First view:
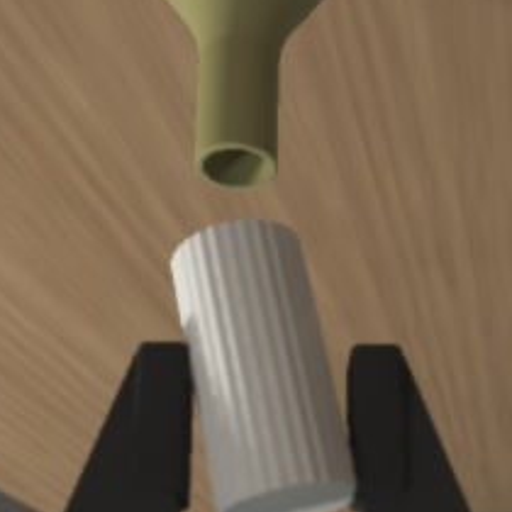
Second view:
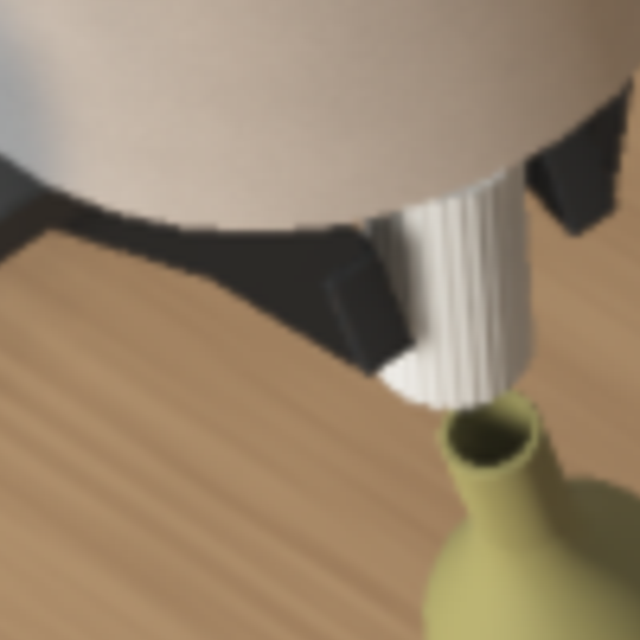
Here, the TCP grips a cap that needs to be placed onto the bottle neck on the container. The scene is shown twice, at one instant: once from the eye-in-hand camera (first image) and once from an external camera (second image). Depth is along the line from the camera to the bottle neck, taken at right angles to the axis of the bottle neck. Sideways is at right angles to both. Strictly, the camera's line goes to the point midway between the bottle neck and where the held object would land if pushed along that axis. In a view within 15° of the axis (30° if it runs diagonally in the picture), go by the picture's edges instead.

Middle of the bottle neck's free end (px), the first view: [236, 168]
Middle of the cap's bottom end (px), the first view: [236, 255]
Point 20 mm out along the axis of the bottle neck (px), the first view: [231, 318]
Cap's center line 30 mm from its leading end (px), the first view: [287, 501]
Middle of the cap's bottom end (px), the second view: [453, 346]
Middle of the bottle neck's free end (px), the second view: [490, 430]
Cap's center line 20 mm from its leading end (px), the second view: [443, 211]
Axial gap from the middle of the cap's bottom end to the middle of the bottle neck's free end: 13 mm
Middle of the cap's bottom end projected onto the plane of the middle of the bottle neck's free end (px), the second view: [481, 414]
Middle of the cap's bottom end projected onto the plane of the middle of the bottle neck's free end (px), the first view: [239, 158]
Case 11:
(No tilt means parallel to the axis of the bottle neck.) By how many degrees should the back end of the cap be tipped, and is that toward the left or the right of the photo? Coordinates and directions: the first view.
12°, toward the left.
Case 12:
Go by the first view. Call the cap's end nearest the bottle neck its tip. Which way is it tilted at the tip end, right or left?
left
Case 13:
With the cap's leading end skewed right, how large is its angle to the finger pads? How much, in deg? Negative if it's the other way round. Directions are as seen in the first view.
-11
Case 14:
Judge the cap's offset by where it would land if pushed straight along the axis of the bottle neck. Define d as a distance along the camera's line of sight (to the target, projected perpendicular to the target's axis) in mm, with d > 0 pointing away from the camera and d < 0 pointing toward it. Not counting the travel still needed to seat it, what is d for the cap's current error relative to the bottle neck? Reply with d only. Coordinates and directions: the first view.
-2
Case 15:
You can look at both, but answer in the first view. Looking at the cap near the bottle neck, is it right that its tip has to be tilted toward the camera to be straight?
Yes
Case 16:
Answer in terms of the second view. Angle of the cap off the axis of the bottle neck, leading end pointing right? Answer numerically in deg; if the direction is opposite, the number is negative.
-11
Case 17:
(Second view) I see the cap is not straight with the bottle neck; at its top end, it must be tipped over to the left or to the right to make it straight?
It must be tipped to the left.
